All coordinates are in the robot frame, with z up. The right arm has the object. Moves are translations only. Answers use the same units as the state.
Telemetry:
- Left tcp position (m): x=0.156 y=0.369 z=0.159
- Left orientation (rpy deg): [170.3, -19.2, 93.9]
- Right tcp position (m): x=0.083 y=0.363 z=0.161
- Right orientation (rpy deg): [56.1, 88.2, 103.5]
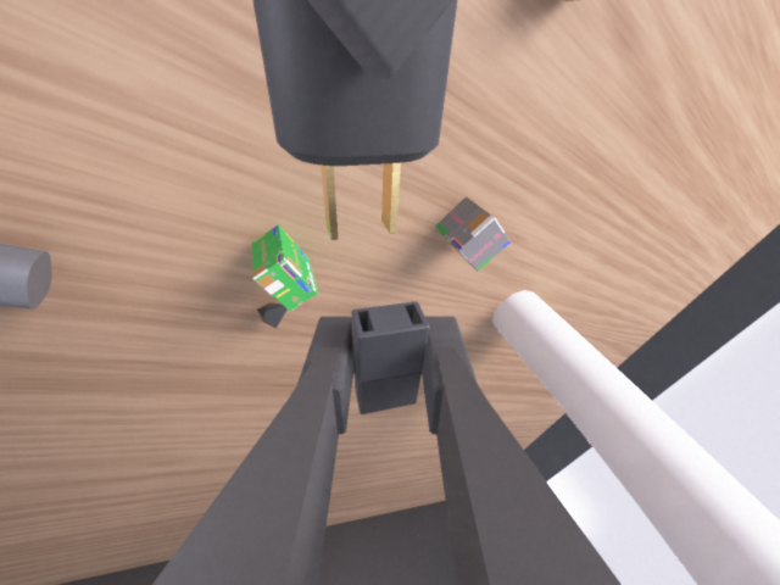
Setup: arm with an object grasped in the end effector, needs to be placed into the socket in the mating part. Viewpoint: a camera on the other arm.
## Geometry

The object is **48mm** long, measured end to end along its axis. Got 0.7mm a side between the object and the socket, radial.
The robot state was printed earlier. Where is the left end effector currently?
x=0.156 y=0.369 z=0.159
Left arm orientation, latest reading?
[170.3, -19.2, 93.9]
